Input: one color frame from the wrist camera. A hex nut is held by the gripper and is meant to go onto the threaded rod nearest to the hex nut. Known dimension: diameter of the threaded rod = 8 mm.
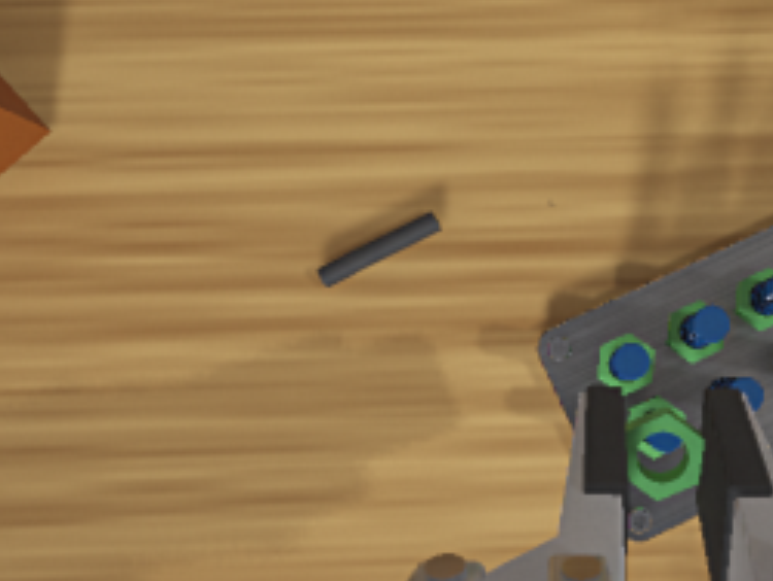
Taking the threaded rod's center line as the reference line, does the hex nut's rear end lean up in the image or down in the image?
down
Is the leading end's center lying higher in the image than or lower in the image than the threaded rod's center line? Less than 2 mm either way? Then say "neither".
neither
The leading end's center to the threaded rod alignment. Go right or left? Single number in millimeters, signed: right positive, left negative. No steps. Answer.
3.5
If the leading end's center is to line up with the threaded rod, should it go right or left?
right
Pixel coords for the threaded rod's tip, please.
(665,433)
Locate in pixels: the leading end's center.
(660,447)
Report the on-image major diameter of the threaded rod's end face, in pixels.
37 px
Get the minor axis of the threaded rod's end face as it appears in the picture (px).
37 px
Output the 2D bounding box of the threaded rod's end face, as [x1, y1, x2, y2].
[647, 415, 683, 452]
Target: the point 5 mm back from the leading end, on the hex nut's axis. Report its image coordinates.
(661,454)
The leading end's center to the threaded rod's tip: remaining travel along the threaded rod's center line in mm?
Hard to tell from nearly end-on: about 27 to 46 mm. A side view would settle it.
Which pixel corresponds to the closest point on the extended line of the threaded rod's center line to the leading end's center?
(680,443)
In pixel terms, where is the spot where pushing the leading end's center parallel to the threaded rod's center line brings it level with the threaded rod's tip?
(648,436)
